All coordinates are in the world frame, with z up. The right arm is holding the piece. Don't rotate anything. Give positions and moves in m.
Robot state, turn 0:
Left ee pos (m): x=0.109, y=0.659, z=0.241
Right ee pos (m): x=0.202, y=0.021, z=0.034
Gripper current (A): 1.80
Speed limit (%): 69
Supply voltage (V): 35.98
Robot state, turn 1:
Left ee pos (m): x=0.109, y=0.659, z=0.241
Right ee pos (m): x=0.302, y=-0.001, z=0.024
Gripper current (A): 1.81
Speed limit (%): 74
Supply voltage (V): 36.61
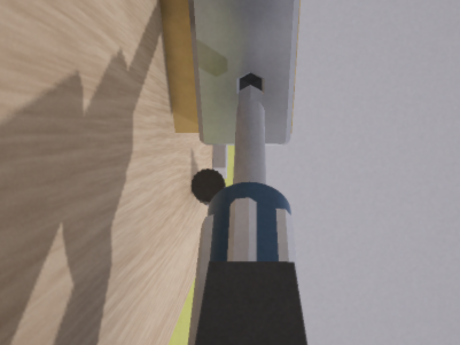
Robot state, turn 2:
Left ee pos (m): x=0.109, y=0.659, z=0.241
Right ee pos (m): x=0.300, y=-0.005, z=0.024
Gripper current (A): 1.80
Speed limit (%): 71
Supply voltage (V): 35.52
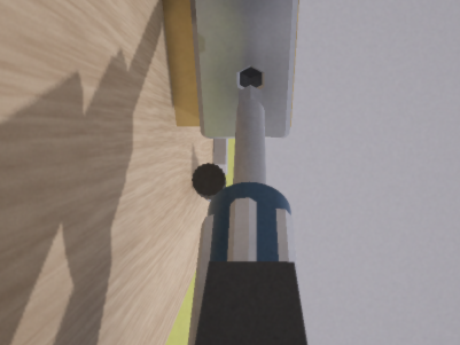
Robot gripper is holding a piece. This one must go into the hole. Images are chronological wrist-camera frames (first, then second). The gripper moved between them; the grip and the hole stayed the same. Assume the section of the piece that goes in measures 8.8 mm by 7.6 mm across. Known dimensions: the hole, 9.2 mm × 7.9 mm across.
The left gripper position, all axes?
x=0.109, y=0.659, z=0.241
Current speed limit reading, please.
71%
